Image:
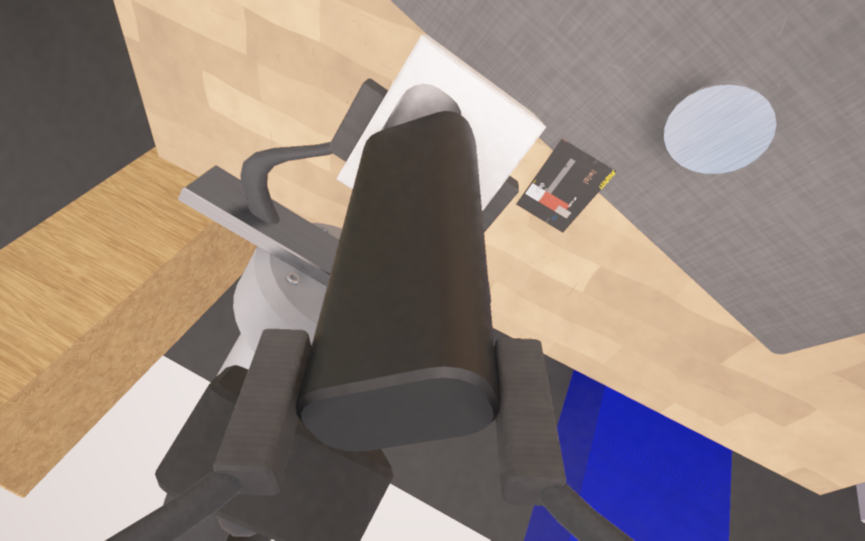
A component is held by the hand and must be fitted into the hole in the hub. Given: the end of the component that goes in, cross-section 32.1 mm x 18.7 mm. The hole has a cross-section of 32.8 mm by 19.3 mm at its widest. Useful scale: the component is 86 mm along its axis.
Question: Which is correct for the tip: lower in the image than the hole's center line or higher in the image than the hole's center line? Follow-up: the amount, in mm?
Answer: 1 mm lower
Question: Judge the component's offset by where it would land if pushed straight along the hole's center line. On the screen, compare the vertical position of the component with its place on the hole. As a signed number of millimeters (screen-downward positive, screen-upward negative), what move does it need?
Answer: -1 mm
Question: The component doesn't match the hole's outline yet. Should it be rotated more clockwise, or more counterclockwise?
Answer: It should be rotated more counterclockwise.
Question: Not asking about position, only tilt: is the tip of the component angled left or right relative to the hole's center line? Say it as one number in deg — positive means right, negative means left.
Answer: -1
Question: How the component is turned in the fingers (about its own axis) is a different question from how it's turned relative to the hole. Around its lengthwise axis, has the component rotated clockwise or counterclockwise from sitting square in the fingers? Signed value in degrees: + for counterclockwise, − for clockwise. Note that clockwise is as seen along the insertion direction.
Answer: 21
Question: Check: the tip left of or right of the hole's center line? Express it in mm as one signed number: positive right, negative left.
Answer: 2
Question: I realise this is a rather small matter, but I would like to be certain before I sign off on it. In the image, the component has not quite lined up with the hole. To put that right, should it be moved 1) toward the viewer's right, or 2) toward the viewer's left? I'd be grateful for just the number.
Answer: 2
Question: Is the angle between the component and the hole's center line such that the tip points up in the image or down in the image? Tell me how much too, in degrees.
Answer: 16° up
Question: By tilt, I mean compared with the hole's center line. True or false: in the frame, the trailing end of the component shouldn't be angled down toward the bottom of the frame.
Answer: True
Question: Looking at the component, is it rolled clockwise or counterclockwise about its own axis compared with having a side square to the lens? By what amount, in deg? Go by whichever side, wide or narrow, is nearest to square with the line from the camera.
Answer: 25° counterclockwise
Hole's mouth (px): [413, 141]
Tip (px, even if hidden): [419, 149]
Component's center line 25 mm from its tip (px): [415, 198]
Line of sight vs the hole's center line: 12°
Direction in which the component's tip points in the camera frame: [0.02, -0.67, 0.74]
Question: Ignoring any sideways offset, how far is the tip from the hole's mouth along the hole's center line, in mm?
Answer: Can't tell exactly from nearly end-on: probably 0 to 15 mm. A side view would help.
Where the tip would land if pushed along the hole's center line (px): [420, 146]
